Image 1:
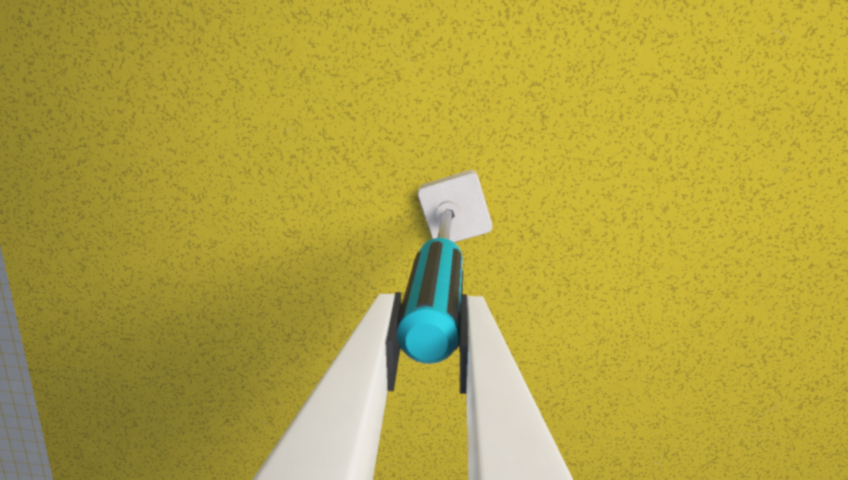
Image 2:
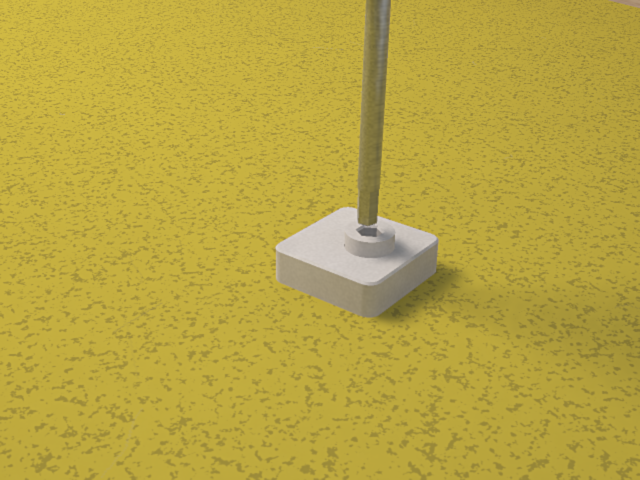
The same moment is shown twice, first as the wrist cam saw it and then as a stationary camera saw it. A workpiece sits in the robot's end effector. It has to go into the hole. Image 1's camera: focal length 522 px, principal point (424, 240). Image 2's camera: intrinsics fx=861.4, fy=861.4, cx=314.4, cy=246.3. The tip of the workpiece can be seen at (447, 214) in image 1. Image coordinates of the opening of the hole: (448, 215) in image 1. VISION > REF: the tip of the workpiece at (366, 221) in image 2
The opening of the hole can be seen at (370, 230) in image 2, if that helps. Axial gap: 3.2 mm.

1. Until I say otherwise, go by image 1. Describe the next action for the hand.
Turn the workpiece 18° counterclockwise, as seen from its back end. Move the workpiece 0.5 mm right and 1.5 mm farther from the camera. Then slide it straight in.
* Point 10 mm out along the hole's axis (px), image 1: (447, 220)
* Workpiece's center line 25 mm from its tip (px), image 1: (444, 229)
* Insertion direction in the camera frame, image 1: [0.07, -0.34, 0.94]
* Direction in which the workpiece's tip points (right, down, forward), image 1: [0.09, -0.33, 0.94]
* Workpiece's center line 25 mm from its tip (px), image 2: (371, 133)
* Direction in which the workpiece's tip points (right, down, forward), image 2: [-0.02, 0.87, 0.49]
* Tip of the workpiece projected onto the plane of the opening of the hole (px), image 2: (366, 232)
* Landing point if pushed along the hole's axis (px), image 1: (447, 212)
